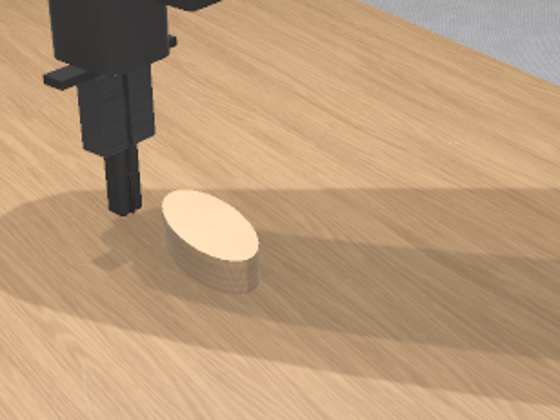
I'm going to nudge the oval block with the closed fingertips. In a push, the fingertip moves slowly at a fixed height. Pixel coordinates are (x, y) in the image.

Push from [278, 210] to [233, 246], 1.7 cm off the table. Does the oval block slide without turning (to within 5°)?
No.
